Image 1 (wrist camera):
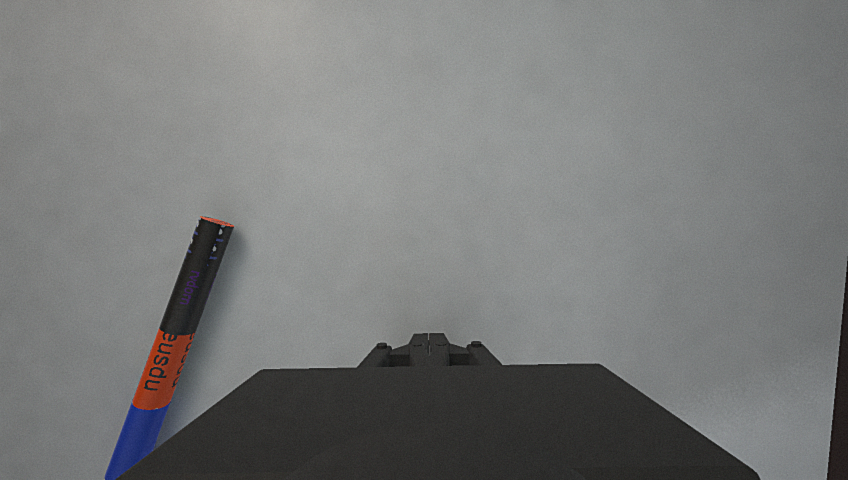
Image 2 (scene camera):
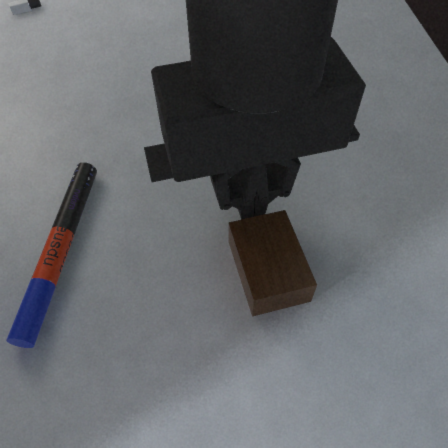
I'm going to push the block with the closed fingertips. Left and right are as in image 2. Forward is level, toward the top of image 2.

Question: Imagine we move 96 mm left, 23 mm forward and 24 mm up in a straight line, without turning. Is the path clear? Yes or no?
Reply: Yes
